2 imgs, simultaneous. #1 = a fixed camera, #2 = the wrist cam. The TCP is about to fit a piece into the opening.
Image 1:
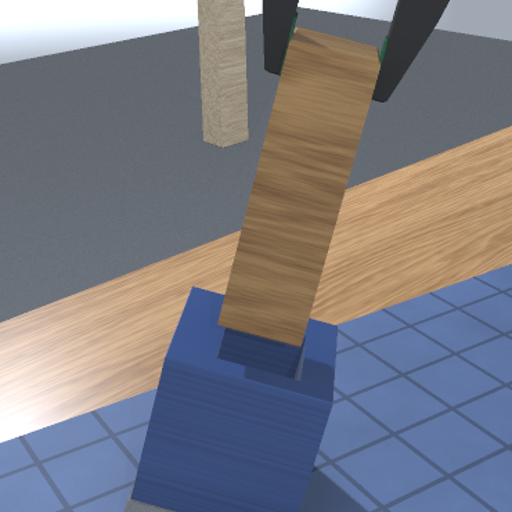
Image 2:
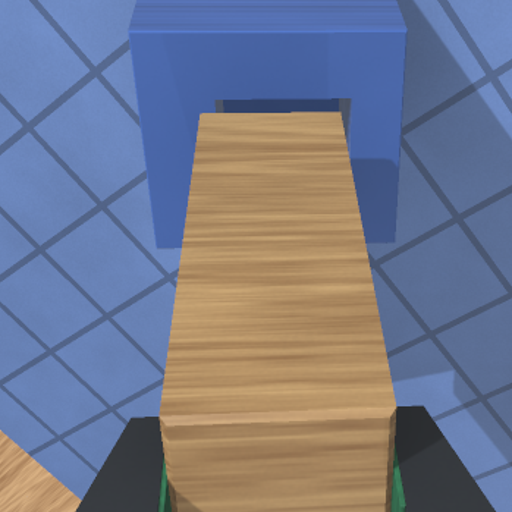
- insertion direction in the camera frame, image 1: [-0.24, 0.91, 0.33]
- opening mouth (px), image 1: [263, 347]
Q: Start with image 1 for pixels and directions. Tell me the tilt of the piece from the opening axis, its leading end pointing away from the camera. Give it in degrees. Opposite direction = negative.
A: -2.9
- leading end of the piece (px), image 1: [262, 318]
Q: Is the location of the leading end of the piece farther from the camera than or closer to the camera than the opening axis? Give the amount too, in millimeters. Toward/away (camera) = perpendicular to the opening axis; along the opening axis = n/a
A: farther, 1.7 mm
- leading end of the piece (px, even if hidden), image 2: [273, 175]
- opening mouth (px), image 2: [285, 161]
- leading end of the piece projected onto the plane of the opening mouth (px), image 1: [255, 342]
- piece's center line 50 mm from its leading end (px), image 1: [293, 203]
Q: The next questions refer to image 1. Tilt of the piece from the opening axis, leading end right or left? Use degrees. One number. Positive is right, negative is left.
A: 0.4
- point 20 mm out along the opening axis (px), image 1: [275, 304]
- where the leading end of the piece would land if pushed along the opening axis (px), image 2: [272, 155]
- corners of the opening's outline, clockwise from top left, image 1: [228, 315], [306, 336], [301, 381], [216, 358]
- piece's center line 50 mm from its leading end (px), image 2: [276, 280]
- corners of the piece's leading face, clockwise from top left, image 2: [205, 115], [336, 114], [335, 230], [214, 233]
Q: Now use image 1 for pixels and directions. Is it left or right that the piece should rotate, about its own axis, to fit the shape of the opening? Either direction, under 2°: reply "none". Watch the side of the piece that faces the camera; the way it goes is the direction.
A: none
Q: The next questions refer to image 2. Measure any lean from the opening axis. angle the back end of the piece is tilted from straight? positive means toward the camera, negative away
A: +3.0°
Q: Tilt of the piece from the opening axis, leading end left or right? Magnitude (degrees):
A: right, 0.3°
